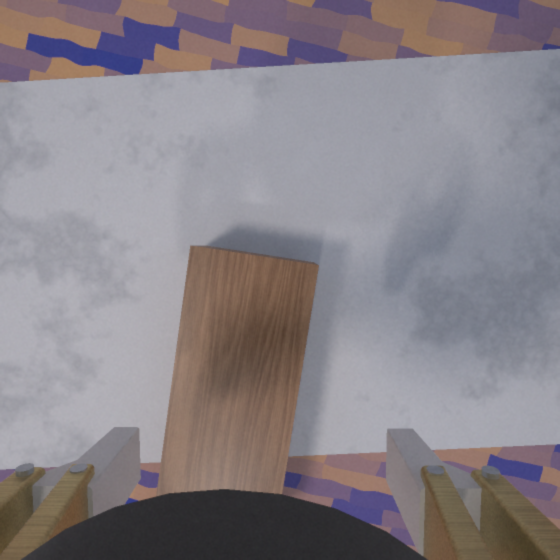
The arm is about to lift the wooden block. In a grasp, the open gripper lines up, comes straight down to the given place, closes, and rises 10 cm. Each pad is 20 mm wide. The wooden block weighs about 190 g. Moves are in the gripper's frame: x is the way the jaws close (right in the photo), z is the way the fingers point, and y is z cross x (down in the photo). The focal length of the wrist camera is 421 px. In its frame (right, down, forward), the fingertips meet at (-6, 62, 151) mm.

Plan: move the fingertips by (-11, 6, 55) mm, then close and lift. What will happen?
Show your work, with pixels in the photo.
Open fingertips: (156, 409) and (336, 410)
Their height above the table: 31 mm
Way in: clear.
The fingers overlap it by 6 mm from their tips.
Width at the pads: 62 mm
Once gripped, the pads press on it about 5° from head-on.
Weight: about 190 g
Center of mass: (237, 389), 6 mm horizontally from the middle of where it's gripped
The pads can hold that.
Answer: It's held firmly, and lifts cleanly.
